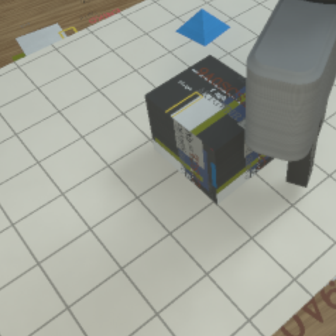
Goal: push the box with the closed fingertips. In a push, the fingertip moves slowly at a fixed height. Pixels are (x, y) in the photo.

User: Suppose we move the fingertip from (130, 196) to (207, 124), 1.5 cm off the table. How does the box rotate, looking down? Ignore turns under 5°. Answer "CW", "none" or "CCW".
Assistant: CW
